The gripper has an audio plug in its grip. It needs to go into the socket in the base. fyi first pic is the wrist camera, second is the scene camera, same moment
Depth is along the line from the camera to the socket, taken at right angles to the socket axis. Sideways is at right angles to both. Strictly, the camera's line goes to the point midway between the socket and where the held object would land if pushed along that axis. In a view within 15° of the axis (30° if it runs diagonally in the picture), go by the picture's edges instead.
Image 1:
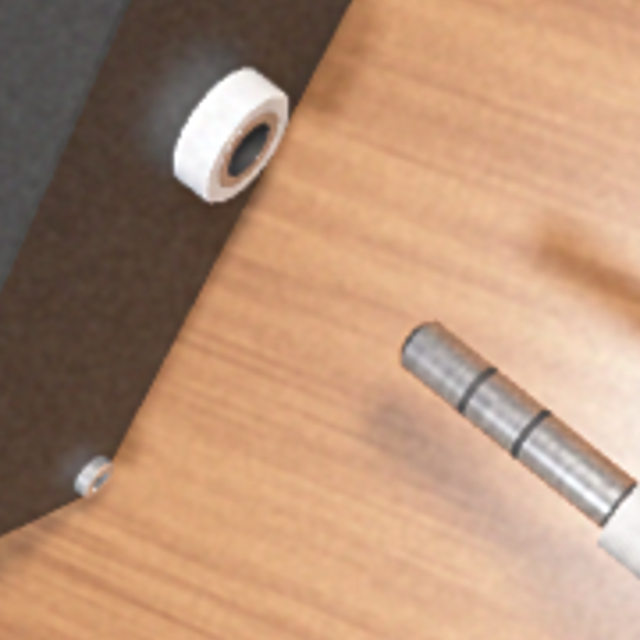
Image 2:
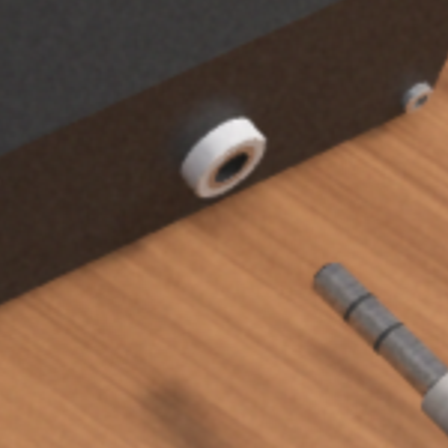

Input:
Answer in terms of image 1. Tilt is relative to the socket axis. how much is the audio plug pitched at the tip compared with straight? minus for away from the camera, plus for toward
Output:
-5°
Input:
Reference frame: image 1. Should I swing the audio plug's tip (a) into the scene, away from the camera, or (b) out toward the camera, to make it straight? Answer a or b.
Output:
b
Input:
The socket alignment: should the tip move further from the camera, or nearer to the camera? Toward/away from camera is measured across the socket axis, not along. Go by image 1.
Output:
Further
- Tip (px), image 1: (413, 339)
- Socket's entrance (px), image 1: (248, 149)
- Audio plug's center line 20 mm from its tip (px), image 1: (554, 452)
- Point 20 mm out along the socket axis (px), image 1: (389, 259)
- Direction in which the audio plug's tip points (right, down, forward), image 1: [-0.76, -0.63, 0.14]
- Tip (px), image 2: (323, 273)
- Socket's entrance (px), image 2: (231, 167)
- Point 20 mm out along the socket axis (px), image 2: (302, 248)
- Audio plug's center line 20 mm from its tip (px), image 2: (402, 350)
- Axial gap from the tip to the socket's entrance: 28 mm
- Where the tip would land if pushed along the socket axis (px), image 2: (221, 157)
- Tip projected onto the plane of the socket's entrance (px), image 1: (212, 182)
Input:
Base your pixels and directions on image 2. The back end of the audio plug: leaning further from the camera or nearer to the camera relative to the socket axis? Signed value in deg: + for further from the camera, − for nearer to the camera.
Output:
-3
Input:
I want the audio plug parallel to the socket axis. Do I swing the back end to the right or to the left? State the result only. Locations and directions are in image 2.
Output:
Left
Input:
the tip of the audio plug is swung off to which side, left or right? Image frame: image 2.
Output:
left
